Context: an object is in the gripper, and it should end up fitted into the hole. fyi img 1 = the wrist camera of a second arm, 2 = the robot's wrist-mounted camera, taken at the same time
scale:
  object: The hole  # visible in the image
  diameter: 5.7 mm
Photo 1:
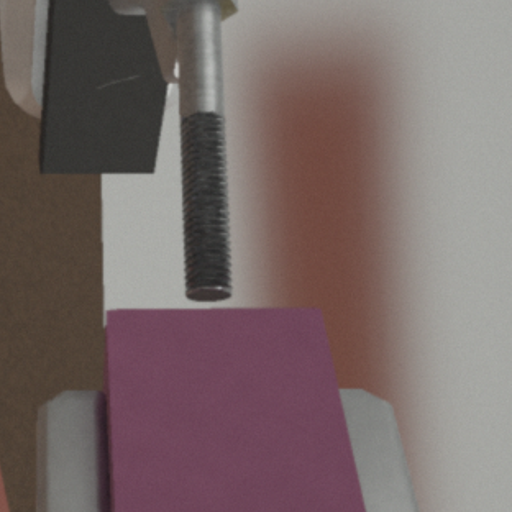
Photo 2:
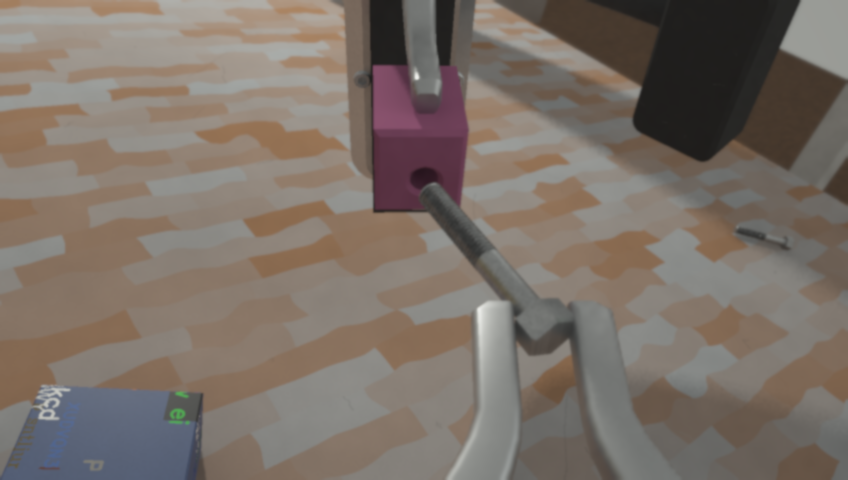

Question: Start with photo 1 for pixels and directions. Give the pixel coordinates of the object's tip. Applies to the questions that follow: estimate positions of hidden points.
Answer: [208, 296]

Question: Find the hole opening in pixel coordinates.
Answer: [185, 353]

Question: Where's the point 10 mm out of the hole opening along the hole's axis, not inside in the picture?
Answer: [177, 277]

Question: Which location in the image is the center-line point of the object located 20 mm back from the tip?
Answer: [202, 116]

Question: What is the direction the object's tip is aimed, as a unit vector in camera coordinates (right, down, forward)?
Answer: [-0.01, 0.96, -0.27]

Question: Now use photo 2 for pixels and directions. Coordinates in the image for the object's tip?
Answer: [429, 193]

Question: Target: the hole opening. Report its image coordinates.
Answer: [424, 182]

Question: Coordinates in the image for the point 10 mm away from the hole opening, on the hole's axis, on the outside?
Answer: [427, 216]

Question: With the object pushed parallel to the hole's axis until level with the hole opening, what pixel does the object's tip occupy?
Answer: [427, 170]

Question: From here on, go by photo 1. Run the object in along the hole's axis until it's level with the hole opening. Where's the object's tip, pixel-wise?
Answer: [216, 350]

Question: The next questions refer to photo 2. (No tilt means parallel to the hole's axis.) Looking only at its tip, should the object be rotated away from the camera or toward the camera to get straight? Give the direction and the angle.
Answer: Away from the camera, 3°

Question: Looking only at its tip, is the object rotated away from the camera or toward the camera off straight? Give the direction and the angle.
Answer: Toward the camera, 3°

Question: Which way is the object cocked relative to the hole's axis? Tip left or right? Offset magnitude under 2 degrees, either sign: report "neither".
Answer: Left

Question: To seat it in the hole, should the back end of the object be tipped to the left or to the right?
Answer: left

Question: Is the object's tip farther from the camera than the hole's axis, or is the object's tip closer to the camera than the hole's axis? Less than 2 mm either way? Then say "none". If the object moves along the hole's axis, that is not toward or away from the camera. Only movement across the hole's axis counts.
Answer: Closer

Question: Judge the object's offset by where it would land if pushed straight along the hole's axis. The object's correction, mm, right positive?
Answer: -1 mm

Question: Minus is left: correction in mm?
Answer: -1 mm

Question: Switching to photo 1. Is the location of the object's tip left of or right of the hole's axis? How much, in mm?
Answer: 3 mm right

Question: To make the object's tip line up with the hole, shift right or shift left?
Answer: Left

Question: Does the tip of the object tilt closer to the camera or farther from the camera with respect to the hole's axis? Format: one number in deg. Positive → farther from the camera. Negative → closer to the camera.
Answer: 25

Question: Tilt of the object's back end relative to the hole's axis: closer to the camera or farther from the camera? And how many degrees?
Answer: 25 degrees closer
